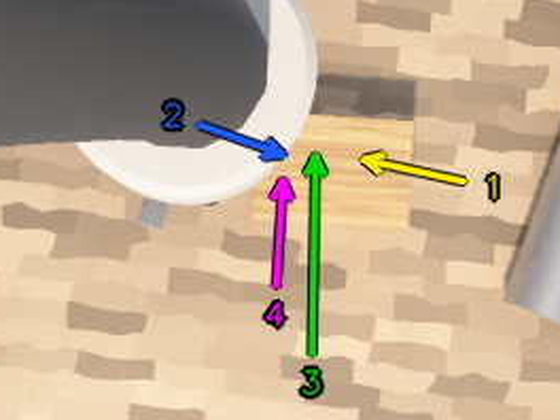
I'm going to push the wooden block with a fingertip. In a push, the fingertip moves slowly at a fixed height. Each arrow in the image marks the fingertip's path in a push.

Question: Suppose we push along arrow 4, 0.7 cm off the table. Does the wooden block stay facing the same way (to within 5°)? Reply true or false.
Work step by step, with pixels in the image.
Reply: The push goes from (276, 285) to (283, 180).
In the image, it goes mostly up.
The center of mass is at (331, 171).
The push's line passes left of the center of mass.
Pushing up, left of the center of mass, turns it clockwise.
Answer: false
